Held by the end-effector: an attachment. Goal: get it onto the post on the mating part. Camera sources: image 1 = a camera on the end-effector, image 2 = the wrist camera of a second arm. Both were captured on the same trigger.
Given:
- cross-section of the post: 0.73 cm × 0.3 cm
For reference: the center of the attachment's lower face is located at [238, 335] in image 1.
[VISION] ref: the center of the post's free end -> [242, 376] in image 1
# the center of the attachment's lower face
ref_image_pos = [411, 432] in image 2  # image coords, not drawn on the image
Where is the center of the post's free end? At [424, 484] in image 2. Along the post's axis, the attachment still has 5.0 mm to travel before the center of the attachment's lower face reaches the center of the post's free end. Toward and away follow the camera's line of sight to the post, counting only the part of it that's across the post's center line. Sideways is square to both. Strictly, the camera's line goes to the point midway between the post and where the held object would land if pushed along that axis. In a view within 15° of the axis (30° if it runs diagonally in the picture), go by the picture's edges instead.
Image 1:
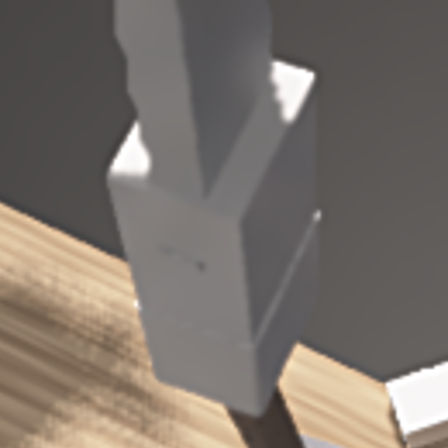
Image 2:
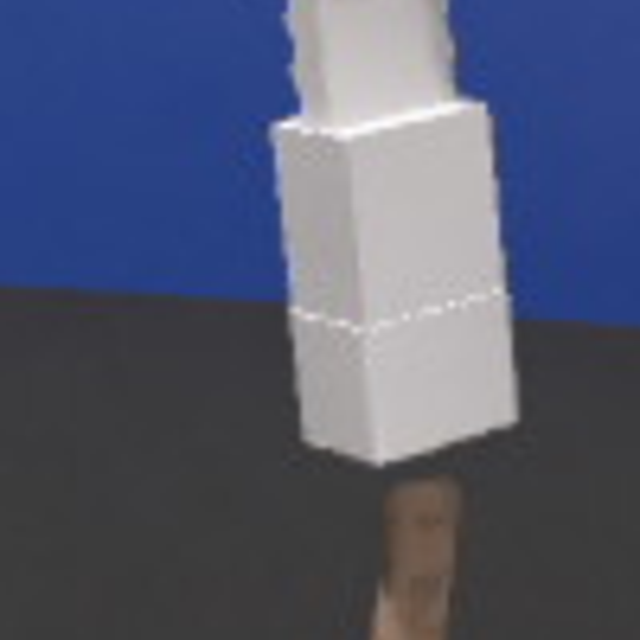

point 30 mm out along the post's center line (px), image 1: [155, 200]
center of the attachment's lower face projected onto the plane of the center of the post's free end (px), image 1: [249, 359]
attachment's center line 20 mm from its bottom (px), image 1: [221, 197]
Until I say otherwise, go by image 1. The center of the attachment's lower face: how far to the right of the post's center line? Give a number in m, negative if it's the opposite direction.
0.0014
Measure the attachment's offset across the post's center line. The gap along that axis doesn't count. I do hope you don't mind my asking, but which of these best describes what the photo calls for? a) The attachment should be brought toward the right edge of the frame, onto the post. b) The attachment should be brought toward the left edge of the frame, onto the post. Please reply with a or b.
b
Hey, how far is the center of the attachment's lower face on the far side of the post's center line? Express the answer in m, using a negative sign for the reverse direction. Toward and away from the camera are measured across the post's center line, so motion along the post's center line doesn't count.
0.0015
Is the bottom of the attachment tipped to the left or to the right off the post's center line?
left
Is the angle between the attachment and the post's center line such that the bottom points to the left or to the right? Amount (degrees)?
10° left
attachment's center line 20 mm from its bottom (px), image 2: [389, 208]
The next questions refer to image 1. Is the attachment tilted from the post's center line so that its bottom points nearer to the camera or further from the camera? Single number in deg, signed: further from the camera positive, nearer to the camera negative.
-1
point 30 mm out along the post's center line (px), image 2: [453, 150]
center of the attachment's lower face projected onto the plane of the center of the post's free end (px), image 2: [406, 487]
